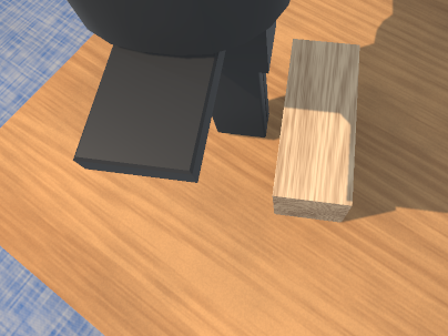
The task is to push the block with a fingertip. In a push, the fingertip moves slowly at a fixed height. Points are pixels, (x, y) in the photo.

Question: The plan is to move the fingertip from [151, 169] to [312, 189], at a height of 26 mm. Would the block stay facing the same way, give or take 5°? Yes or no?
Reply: No

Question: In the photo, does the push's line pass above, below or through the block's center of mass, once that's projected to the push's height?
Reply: Below it

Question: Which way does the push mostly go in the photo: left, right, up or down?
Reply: right
